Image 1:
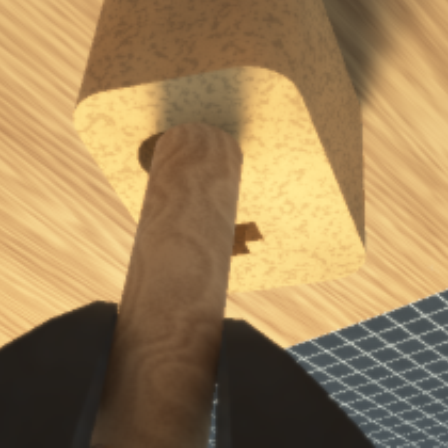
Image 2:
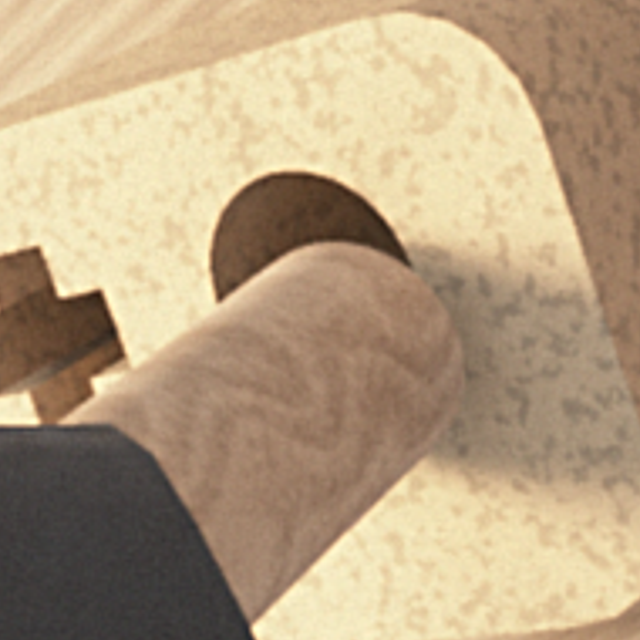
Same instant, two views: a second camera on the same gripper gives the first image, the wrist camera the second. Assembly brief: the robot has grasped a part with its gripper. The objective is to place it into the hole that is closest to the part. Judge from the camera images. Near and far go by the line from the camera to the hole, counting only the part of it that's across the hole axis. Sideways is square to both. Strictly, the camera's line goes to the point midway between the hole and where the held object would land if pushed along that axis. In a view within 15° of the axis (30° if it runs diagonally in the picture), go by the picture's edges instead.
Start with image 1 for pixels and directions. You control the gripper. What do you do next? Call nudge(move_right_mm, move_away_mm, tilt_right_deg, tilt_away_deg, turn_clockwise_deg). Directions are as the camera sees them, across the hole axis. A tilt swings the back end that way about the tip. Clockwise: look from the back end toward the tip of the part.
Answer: nudge(-3.9, 5.5, 2, 6, 0)
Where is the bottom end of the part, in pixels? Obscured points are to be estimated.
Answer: (199, 150)
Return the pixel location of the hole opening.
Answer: (180, 159)
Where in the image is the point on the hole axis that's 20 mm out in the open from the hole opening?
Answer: (170, 229)
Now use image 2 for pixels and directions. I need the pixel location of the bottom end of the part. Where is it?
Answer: (359, 349)
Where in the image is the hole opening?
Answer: (311, 286)
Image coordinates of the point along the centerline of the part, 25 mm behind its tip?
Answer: (224, 466)
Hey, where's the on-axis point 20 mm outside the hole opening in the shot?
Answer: (177, 371)
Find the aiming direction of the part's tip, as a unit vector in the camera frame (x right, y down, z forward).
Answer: [0.51, -0.35, 0.79]
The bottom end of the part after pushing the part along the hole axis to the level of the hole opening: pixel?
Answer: (366, 345)
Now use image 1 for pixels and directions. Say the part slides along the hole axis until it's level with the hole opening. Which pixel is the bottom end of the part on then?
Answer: (200, 146)
